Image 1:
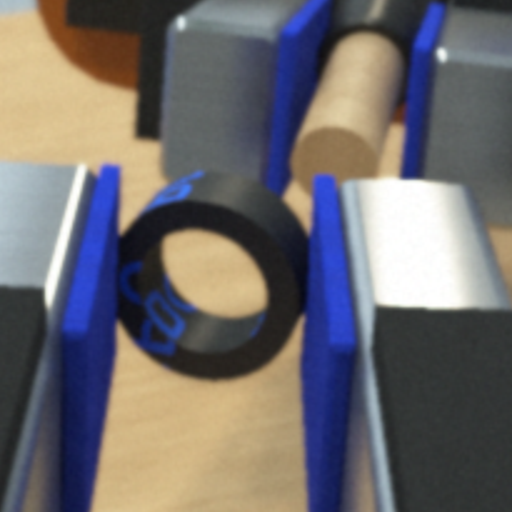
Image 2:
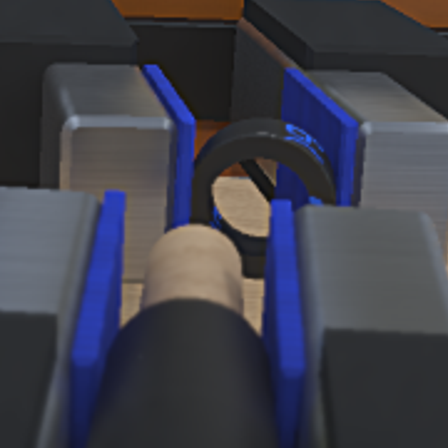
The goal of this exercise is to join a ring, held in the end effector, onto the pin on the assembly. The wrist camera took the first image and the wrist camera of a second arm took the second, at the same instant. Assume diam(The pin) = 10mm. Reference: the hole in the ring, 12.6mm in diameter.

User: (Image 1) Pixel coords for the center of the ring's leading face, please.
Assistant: x=224, y=259
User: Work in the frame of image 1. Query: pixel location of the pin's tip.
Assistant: x=334, y=166
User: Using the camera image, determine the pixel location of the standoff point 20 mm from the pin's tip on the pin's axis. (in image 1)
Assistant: x=306, y=249
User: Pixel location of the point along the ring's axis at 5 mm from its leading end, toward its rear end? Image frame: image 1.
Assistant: x=209, y=280
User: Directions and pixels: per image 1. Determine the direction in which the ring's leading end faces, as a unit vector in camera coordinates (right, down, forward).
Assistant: [0.24, -0.33, 0.91]
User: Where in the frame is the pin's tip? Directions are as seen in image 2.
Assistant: x=194, y=271
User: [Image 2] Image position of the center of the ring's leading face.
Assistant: x=259, y=208
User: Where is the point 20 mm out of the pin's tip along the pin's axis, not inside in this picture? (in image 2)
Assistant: x=196, y=222
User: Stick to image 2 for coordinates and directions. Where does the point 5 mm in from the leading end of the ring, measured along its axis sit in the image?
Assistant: x=261, y=195
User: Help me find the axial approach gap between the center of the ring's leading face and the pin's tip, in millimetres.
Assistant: 25
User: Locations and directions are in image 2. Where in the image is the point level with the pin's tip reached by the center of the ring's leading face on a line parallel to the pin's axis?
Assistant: x=265, y=268
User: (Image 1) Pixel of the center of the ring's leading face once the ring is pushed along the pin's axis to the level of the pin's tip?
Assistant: x=270, y=152
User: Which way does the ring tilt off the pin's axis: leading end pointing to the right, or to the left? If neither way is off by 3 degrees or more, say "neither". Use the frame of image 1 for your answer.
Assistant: Right
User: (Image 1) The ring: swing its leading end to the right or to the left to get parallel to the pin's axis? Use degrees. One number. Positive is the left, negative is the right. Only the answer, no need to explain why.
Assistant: 5
